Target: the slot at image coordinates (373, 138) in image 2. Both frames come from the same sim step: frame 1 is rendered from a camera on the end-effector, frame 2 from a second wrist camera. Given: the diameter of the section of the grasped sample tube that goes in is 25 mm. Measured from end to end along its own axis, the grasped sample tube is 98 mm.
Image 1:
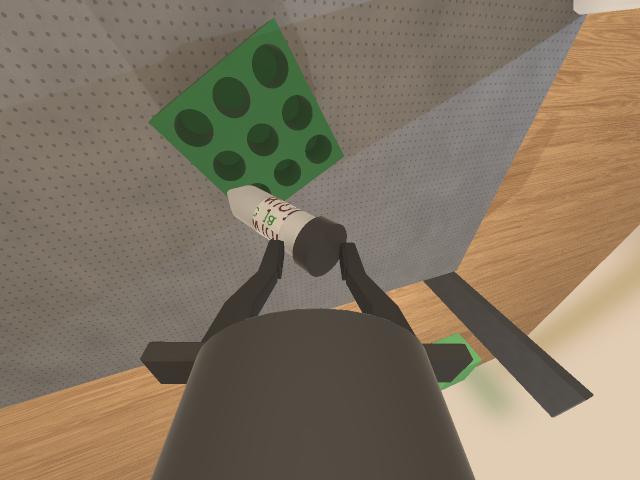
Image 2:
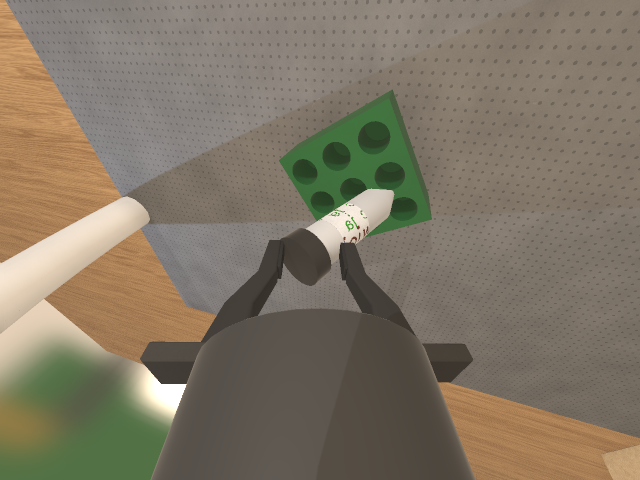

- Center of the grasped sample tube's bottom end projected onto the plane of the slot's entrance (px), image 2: (393, 171)
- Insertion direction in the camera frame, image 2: [0.28, -0.61, 0.74]
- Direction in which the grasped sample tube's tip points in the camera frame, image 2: [0.67, -0.48, 0.56]
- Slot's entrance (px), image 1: (257, 196)
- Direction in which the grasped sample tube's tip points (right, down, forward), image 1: [-0.72, -0.41, 0.56]
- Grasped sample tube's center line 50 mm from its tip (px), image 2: (351, 222)
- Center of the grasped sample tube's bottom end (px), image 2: (390, 193)
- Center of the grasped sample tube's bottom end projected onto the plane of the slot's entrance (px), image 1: (228, 172)
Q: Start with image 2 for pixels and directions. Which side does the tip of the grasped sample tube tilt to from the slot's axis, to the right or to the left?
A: Right
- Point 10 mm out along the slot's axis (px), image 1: (259, 200)
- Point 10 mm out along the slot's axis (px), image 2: (372, 142)
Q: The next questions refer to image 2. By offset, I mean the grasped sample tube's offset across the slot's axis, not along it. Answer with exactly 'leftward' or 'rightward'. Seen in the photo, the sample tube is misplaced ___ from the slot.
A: rightward
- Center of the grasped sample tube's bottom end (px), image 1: (231, 193)
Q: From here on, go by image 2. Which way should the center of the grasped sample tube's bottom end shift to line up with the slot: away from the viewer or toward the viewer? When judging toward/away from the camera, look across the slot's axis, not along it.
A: Toward
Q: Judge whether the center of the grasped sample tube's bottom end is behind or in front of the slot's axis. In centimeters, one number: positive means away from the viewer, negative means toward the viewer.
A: 2.56
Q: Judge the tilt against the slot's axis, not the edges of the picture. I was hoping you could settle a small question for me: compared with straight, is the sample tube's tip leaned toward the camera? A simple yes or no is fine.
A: Yes
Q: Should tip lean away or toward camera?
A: away
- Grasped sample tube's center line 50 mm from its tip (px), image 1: (271, 217)
